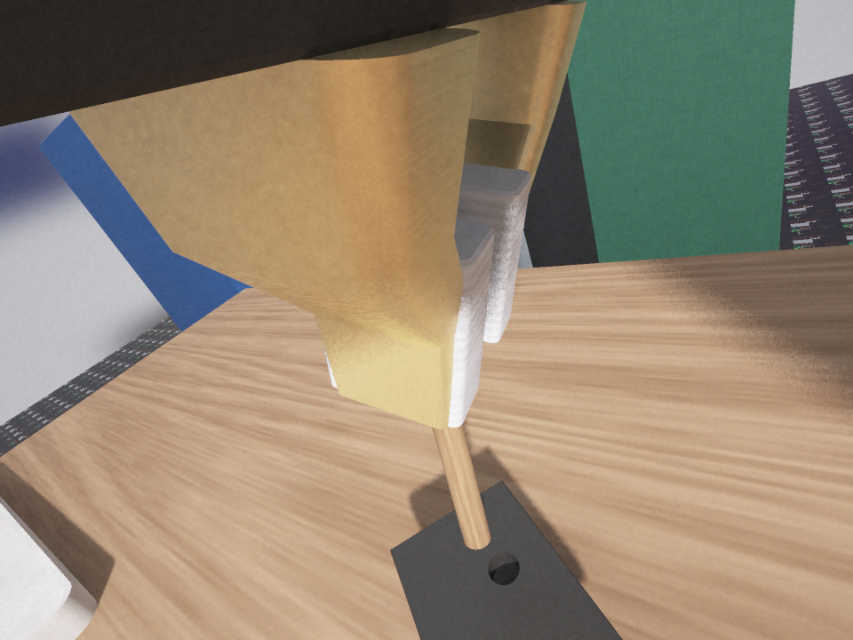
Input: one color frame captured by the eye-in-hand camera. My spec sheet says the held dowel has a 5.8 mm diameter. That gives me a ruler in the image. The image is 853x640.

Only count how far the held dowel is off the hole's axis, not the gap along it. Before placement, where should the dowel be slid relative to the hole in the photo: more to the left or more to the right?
It should be slid more to the right.
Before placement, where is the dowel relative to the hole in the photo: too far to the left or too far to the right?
It's too far to the left.
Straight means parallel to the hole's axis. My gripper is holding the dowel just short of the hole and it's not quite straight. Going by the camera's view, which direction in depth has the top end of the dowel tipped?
Away from the camera
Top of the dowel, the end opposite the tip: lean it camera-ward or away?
Camera-ward
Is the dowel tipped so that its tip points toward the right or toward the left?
Its tip points toward the left.
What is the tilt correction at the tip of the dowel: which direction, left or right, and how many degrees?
Right, 8.9°
